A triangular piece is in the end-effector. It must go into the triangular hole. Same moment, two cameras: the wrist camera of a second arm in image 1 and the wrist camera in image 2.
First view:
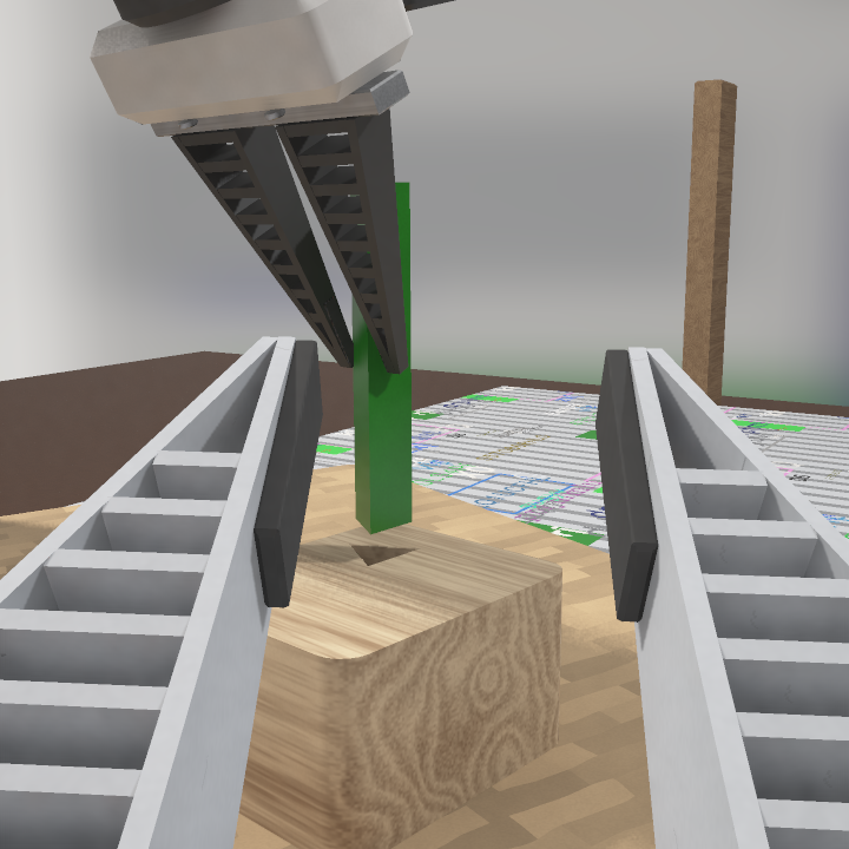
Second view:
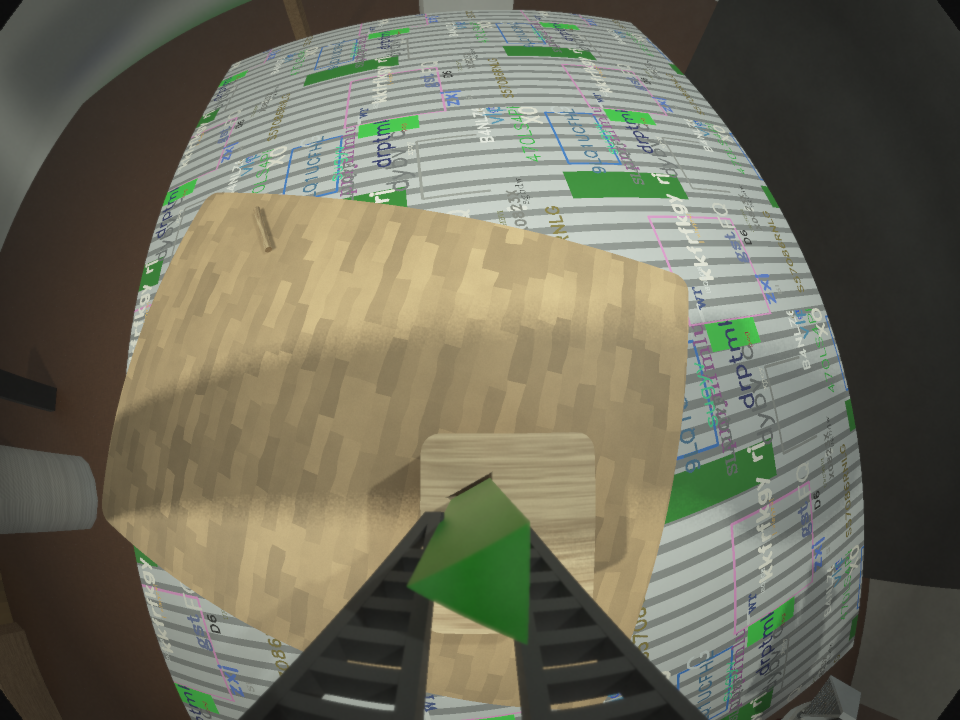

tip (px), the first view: x=379, y=524
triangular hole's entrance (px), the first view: x=379, y=552
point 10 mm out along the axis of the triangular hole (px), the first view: x=378, y=519
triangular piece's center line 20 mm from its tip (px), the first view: x=378, y=458
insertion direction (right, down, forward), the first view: [0.01, 0.98, 0.19]
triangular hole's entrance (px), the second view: x=476, y=498
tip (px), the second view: x=476, y=499
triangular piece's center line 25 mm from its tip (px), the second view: x=478, y=508
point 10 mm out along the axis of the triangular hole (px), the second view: x=477, y=500
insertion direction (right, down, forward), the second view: [-0.02, 0.27, 0.96]
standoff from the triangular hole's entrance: 8.4 mm
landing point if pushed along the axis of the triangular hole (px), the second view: x=476, y=497
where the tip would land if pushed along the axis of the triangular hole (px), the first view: x=379, y=552
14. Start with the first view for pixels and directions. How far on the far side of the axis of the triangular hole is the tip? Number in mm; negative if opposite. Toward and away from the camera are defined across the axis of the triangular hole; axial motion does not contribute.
0.2
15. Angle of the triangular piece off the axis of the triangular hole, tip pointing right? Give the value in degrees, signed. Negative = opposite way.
0
